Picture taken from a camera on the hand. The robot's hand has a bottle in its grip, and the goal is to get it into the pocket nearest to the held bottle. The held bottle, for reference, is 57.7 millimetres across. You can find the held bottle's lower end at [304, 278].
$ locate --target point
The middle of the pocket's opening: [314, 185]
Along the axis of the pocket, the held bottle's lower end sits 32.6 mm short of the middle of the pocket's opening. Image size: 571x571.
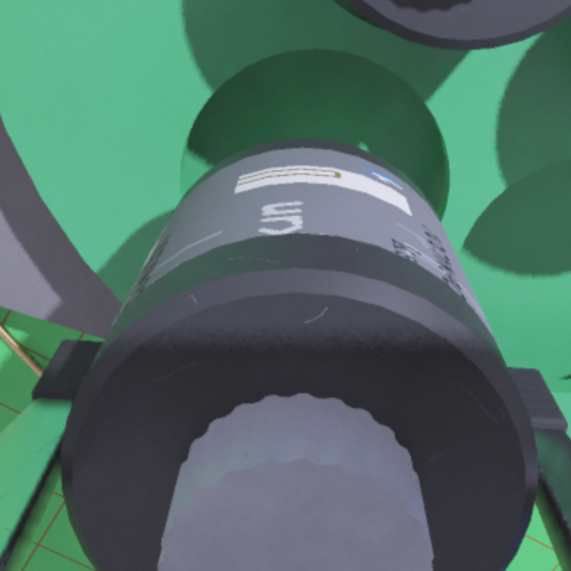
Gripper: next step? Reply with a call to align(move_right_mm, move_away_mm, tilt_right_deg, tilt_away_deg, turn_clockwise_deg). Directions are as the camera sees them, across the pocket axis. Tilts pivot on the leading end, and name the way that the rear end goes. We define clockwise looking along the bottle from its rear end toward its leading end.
align(2.7, -8.9, 1, 1, 0)
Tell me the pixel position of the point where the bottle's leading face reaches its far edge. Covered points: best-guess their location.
[307, 396]
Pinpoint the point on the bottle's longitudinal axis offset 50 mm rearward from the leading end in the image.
[300, 423]
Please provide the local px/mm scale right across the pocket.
4.3
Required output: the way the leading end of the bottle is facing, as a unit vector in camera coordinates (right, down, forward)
[0.01, -0.33, 0.94]
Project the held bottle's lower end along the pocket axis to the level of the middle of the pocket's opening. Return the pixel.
[304, 221]
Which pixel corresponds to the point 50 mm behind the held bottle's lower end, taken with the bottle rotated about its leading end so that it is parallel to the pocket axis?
[305, 427]
